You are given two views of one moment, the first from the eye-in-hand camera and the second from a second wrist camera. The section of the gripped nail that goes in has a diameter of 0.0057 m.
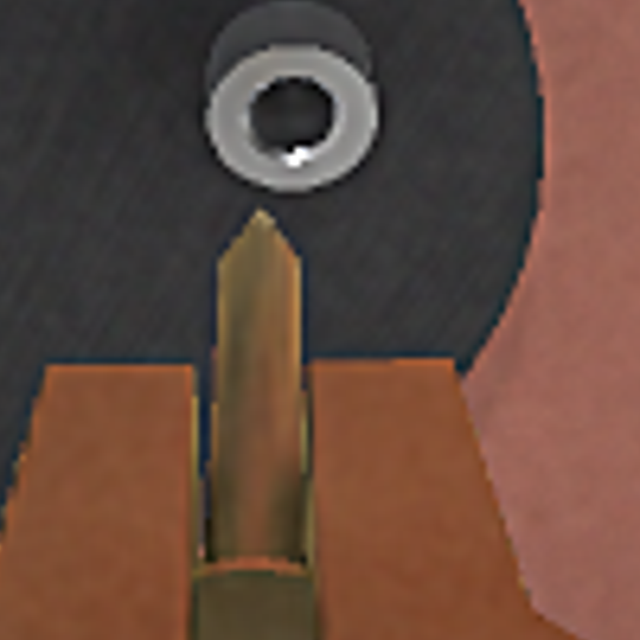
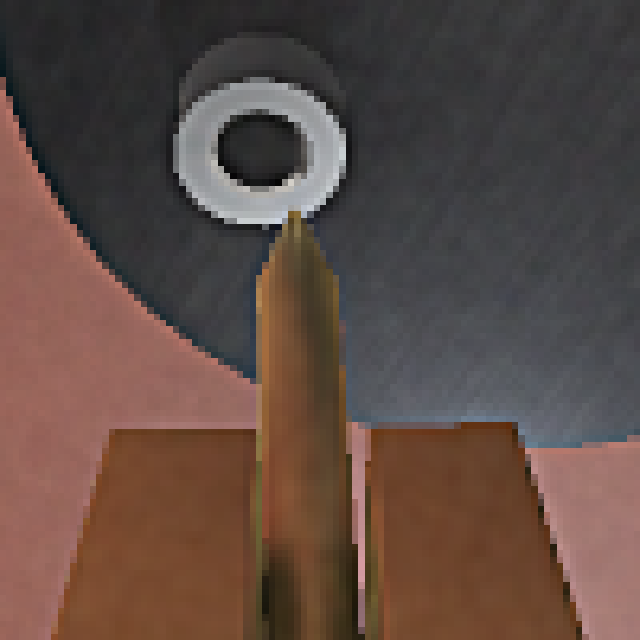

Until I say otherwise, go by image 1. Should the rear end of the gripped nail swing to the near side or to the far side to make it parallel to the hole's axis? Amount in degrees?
Far side, 6 degrees
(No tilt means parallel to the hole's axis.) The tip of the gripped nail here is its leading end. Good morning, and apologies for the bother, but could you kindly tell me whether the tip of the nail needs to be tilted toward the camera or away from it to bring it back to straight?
Toward
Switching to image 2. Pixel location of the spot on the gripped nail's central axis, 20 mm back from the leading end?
[302, 400]
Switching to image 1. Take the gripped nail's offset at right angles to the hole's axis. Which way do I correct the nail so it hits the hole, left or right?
right
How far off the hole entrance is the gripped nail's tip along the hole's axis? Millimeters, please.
11.3 mm
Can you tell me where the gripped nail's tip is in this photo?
[261, 214]
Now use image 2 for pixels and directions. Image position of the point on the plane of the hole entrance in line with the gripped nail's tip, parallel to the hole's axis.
[293, 137]
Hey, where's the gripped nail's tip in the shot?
[294, 213]
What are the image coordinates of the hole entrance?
[259, 154]
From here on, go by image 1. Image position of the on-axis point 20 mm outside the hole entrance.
[301, 264]
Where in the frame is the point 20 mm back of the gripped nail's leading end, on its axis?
[258, 357]
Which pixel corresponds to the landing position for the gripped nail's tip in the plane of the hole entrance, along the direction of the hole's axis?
[258, 135]
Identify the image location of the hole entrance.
[292, 119]
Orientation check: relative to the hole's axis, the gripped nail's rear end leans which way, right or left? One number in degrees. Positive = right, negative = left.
-1
